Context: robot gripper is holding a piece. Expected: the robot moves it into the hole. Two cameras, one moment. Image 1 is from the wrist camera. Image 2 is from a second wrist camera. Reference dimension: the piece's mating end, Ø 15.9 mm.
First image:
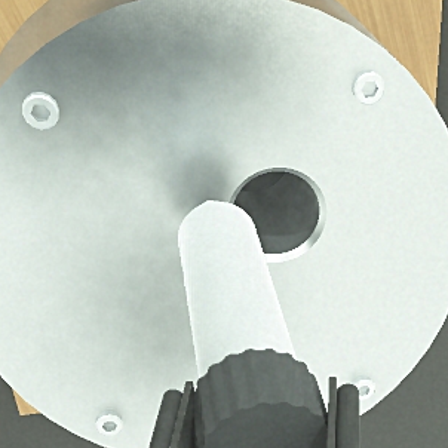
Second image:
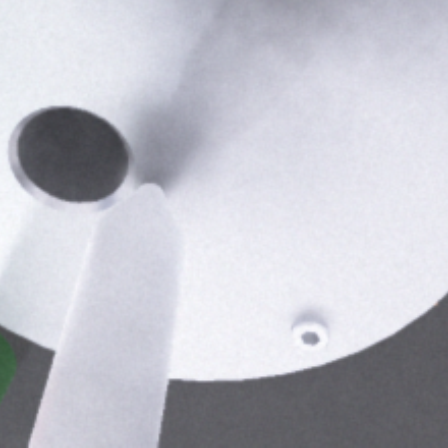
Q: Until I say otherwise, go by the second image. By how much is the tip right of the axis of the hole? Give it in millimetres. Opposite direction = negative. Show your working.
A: Tip at (151, 192), hole at (70, 161)
Gap along the axis ≈ 0.2 mm
Pushed straight in, it lands at (151, 192)
Its miss has a component of 86.6 px right
Scale that way ≈ 5.86 px/mm
Offset = 86.6 / 5.86 = 14.8 mm
Final answer: 14.8
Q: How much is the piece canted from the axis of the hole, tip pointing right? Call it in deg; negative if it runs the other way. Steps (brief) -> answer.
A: Tip at (151, 192)
50 mm back along its center line: (97, 427)
If it were straight, that would be at (93, 426)
The difference has a component of 4.7 px right
At about 7.78 px/mm, that's 4.7 / 7.78 = 0.6 mm
Its rear end leans asin(0.6 / 50) = 1° that way, so its tip points left
Final answer: -1
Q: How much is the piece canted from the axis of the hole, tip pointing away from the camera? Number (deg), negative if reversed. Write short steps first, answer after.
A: Tip at (151, 192)
50 mm back along its center line: (97, 427)
If it were straight, that would be at (93, 426)
The difference has a component of 0.7 px closer to the camera
At about 5.29 px/mm, that's 0.7 / 5.29 = 0.1 mm
Its rear end leans asin(0.1 / 50) = 0° that way
Final answer: 0
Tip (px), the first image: (210, 209)
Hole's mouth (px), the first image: (277, 216)
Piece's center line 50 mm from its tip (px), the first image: (239, 331)
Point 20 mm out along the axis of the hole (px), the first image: (293, 258)
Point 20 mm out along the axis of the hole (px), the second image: (42, 236)
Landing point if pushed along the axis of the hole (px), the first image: (210, 208)
